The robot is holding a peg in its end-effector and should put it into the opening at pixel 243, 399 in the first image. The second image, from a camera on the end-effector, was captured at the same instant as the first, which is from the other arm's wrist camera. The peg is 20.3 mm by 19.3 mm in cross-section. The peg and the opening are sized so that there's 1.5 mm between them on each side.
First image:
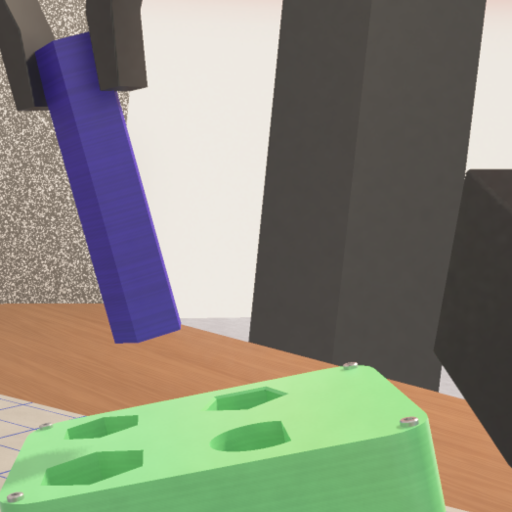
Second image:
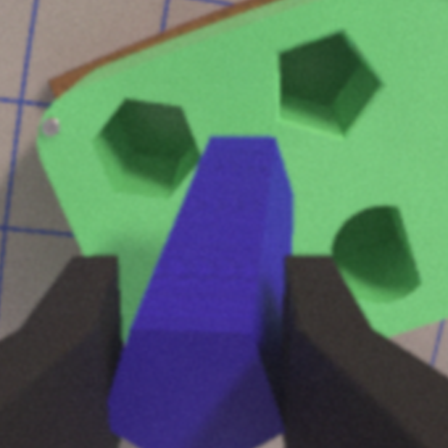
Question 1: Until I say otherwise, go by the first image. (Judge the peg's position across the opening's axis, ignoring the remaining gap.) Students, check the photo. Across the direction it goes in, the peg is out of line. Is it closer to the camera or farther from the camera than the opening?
Closer
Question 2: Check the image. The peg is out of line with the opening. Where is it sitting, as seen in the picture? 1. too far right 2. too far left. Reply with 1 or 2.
2
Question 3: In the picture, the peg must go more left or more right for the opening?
More right
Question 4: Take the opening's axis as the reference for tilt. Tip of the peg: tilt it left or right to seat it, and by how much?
Left by 3.4°
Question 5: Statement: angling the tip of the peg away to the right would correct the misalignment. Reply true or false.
false
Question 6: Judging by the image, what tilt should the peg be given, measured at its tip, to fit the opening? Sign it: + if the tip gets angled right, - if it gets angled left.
-3.4°
